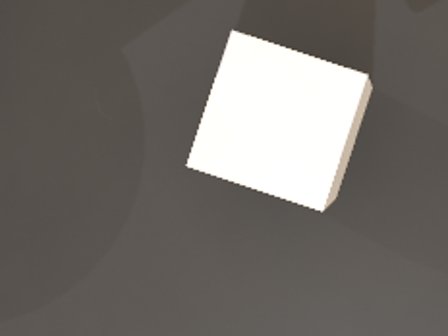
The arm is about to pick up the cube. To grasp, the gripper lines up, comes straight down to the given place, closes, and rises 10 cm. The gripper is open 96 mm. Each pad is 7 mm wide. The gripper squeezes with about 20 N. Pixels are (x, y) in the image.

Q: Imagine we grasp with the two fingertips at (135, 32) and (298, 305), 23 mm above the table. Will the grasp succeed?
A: No.
